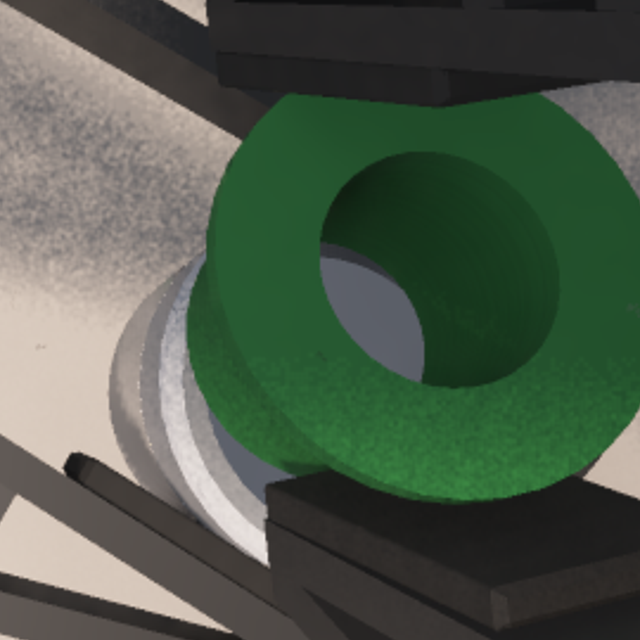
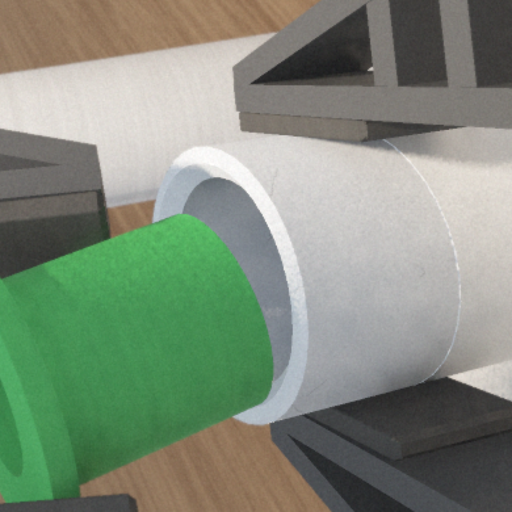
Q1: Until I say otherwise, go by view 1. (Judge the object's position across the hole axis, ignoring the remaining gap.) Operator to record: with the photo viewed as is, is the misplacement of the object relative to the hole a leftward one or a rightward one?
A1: Leftward
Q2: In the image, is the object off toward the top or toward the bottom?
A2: Top
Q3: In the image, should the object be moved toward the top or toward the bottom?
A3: Bottom
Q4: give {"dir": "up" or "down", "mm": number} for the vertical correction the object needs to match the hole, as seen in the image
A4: {"dir": "down", "mm": 2.6}
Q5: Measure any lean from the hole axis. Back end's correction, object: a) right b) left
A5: b
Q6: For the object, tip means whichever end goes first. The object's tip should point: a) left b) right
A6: b
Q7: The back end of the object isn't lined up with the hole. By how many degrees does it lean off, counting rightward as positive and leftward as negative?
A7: +7°
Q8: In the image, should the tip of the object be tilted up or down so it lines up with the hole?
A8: up
